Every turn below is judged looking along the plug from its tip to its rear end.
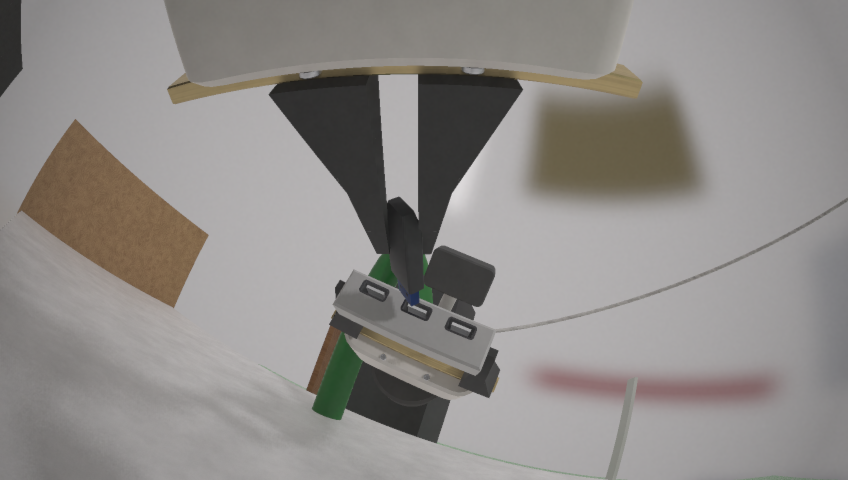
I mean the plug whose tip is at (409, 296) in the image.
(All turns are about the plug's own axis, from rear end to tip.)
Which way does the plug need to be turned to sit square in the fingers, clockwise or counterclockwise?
counterclockwise
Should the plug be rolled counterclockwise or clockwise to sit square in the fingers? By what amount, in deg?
counterclockwise, 31°
